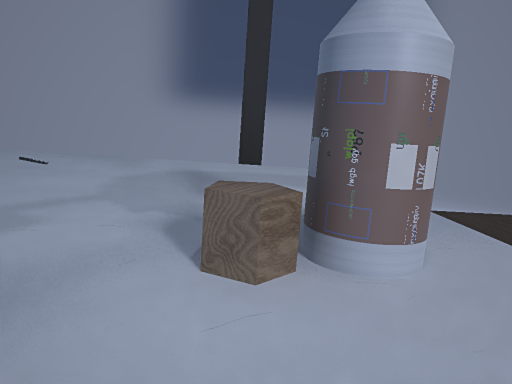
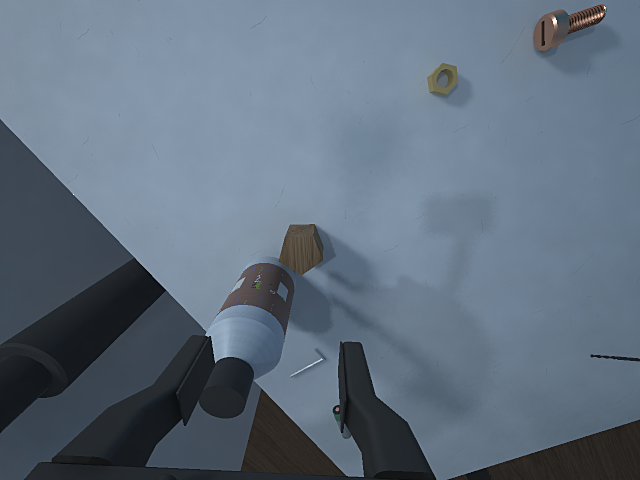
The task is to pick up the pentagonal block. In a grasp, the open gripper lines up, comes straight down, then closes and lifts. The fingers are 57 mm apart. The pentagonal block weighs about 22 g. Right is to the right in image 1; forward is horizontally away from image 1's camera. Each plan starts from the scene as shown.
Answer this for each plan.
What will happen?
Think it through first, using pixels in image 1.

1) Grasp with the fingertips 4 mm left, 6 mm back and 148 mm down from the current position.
Open fingertips: (169, 233) and (290, 264)
Their height above the table: 12 mm
Way in: clear.
The fingers overlap it by 22 mm from their tips.
Width at the pads: 30 mm
Once gripped, the pads press on it about 20° from head-on.
Weight: about 22 g
Center of mass: (249, 227), 15 mm horizontally from the middle of where it's gripped
The pads can hold that.
Answer: It's held firmly, and lifts cleanly.

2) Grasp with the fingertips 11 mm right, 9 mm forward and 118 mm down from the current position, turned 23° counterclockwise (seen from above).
Open fingertips: (201, 164) and (336, 175)
Their height above the table: 42 mm
Way in: a finger hits the bottle at (372, 15).
Answer: A finger hits the bottle on the way in.
